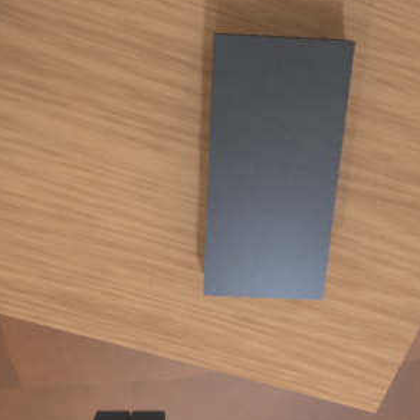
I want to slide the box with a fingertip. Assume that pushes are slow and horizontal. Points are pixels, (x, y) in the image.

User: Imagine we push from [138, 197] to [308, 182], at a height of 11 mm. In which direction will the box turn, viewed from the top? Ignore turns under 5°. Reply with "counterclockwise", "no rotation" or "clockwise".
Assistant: counterclockwise
